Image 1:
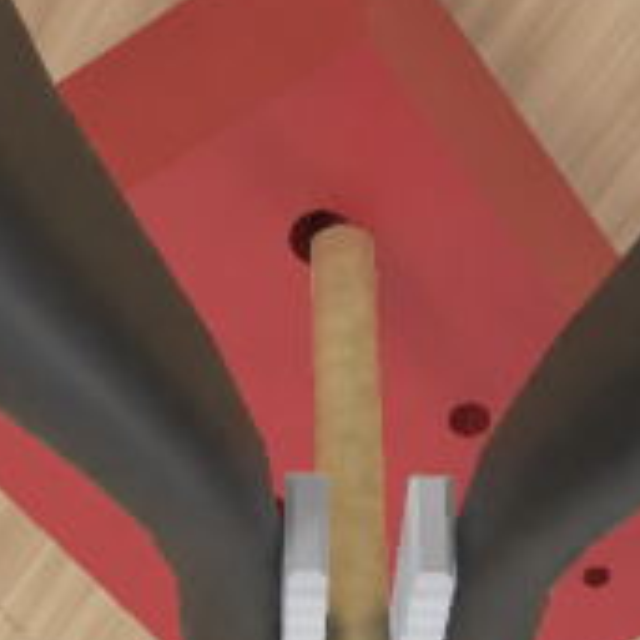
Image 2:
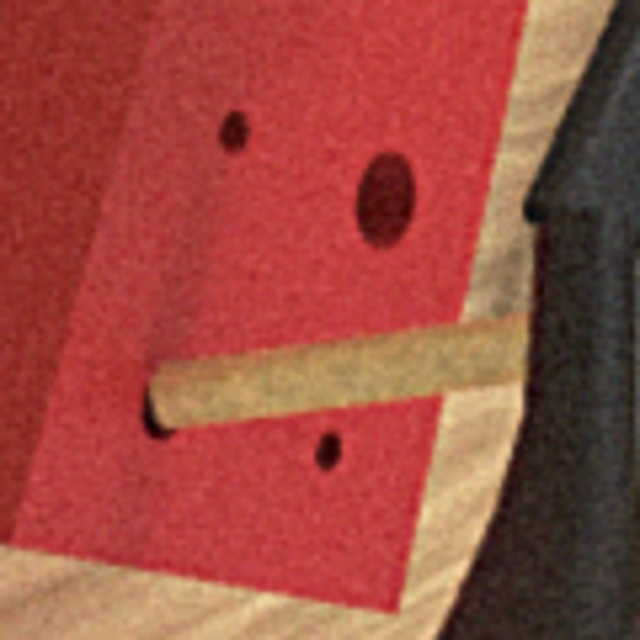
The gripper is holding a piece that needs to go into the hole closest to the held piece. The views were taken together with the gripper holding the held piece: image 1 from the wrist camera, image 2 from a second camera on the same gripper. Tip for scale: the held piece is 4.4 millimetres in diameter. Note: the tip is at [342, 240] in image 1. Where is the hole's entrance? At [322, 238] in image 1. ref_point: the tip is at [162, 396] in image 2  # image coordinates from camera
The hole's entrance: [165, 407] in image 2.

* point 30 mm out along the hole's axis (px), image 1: [328, 520]
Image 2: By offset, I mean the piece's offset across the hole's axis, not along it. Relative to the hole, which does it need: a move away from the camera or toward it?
away
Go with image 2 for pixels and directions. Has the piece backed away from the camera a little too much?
No
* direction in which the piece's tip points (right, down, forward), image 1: [-0.04, -0.90, 0.44]
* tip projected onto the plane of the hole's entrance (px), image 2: [155, 395]
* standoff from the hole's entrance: 0.7 mm
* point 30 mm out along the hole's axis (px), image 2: [539, 457]
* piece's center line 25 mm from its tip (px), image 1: [352, 549]
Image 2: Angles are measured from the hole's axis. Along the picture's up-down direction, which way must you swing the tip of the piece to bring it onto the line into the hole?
Upward
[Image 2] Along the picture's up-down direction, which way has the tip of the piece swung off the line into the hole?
Downward
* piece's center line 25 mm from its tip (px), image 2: [510, 349]
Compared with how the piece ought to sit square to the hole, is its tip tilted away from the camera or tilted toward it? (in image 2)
Toward it
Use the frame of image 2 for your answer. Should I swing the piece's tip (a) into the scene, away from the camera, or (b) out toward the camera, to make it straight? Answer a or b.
a
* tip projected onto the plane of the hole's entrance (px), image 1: [341, 235]
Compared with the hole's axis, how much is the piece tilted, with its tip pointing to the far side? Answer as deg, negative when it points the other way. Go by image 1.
-17
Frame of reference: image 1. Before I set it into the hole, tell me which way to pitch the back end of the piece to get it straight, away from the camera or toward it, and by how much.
Toward the camera by 17°
